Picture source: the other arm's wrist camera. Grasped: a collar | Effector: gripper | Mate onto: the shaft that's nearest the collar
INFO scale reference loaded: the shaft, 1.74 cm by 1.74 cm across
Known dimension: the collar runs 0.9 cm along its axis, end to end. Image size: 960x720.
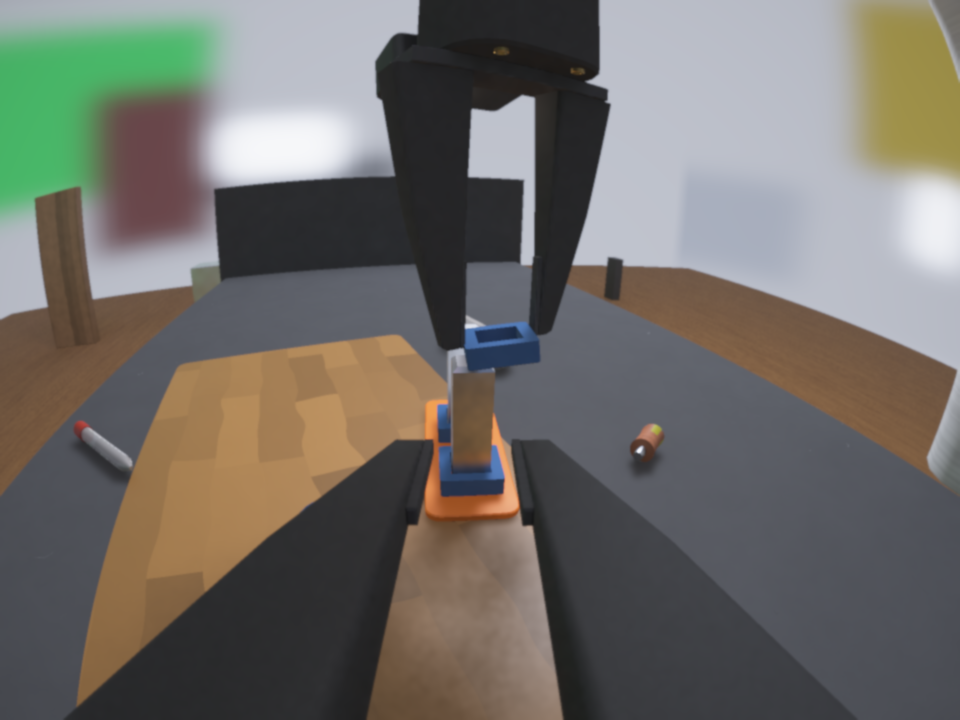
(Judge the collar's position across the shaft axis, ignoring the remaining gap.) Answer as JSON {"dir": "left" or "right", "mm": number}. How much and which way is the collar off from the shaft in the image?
{"dir": "right", "mm": 12}
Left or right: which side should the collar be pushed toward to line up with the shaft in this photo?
left
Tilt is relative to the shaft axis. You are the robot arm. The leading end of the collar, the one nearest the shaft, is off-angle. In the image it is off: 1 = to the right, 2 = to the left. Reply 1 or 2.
1
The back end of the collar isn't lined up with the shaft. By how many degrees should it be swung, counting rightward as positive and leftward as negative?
+7°
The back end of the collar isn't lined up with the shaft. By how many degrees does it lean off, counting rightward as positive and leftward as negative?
-7°
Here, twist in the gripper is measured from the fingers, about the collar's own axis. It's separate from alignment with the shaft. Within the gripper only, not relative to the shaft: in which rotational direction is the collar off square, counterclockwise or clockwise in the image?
Clockwise
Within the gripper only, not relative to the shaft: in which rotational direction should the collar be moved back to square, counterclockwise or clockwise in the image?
Counterclockwise
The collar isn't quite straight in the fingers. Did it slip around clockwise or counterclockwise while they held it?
It slipped around clockwise, 25 degrees.
